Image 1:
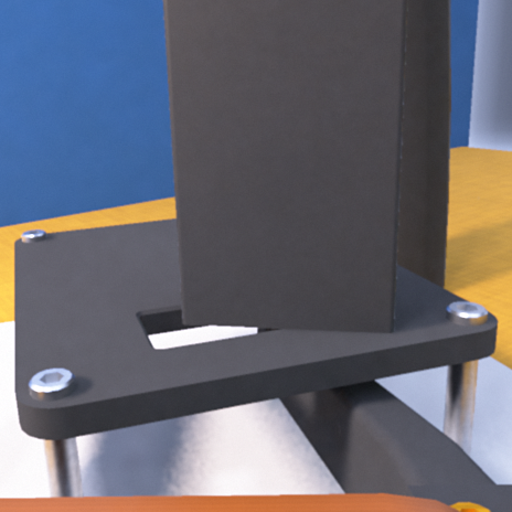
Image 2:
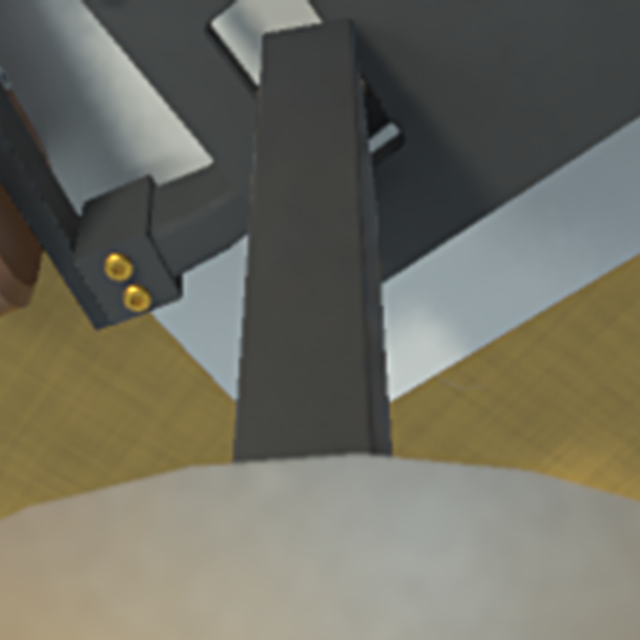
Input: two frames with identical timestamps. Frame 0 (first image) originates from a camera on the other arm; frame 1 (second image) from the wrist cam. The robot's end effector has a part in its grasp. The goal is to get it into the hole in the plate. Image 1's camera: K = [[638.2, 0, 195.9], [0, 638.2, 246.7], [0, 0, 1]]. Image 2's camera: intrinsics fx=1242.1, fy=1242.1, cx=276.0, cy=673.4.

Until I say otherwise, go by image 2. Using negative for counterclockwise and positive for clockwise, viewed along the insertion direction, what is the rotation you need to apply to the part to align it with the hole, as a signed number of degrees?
-28°
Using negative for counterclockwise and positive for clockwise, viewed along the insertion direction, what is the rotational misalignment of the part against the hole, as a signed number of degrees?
+28°
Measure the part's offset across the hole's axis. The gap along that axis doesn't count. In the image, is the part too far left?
No
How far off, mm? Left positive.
-2.6 mm
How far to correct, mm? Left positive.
2.6 mm
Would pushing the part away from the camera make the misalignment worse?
Yes
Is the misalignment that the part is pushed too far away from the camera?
Yes
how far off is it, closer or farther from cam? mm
farther, 7.4 mm
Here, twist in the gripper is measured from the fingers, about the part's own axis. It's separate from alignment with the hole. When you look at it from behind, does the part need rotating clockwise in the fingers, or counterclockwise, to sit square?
clockwise
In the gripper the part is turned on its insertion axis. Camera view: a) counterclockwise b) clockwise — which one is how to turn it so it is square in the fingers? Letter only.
b
